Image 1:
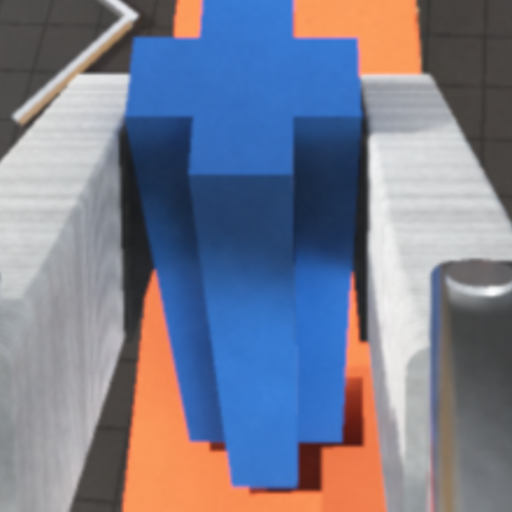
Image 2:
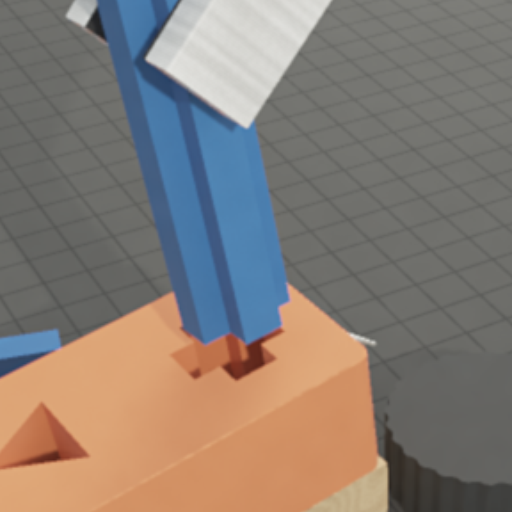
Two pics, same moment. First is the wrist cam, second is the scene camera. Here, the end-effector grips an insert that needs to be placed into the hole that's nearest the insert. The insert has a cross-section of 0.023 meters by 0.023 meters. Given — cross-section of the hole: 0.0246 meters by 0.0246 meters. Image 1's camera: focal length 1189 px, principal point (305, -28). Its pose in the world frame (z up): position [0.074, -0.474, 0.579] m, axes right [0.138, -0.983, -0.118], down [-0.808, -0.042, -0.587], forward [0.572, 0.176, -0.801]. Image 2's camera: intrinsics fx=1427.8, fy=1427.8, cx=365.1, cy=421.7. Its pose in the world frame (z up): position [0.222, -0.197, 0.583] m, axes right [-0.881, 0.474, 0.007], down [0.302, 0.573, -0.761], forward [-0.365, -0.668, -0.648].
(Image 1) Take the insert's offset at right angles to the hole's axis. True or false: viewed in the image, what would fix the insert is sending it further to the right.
True

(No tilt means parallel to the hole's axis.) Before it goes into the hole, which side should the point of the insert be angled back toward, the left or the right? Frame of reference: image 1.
It should be angled back toward the right.

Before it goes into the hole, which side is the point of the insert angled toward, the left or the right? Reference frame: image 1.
It's angled toward the left.

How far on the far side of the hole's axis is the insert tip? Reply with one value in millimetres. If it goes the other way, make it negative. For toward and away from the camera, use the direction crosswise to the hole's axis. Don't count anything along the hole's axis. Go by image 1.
-1.8

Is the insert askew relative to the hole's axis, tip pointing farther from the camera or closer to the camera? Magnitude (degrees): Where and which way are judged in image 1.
Farther, 3°

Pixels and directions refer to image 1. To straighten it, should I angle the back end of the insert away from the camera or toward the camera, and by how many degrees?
Away from the camera, 3 degrees
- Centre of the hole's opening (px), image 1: (286, 413)
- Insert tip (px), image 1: (266, 410)
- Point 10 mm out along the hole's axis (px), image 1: (278, 387)
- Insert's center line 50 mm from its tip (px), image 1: (255, 251)
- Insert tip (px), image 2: (237, 315)
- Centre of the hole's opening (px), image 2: (227, 343)
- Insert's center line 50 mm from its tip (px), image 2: (189, 111)
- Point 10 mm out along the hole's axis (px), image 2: (220, 309)
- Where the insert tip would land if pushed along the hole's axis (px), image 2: (242, 342)
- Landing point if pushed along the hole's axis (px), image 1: (273, 431)
